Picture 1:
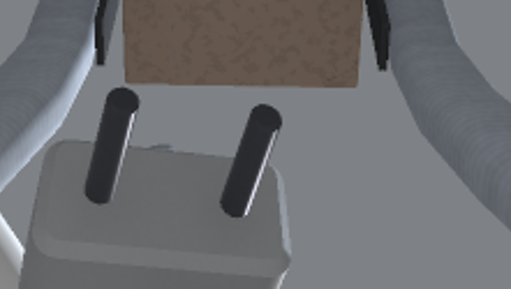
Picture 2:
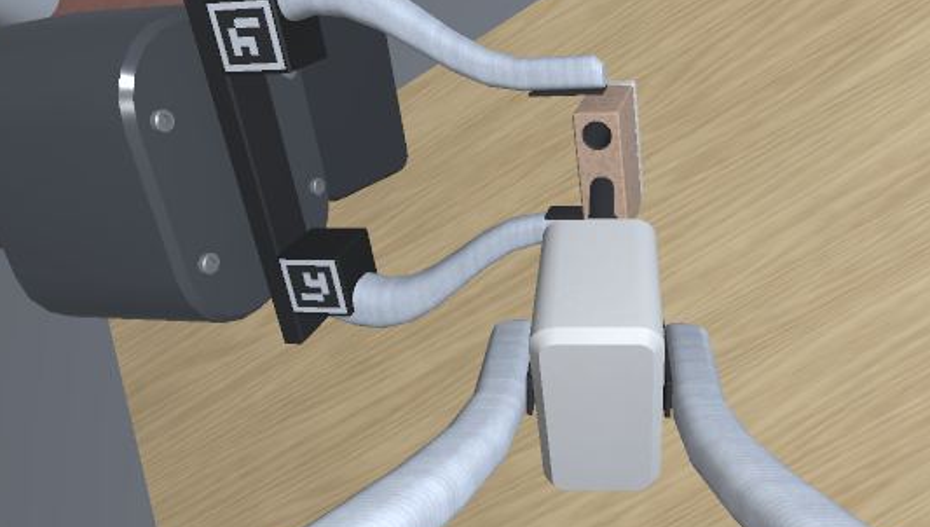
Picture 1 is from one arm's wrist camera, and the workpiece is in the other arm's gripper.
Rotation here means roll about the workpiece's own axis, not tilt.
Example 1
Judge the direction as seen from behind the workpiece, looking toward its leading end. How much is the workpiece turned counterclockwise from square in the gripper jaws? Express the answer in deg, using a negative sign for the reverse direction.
+2
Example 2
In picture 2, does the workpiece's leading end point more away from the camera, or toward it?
away
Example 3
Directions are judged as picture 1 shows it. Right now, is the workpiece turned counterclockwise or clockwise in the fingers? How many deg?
clockwise, 2°
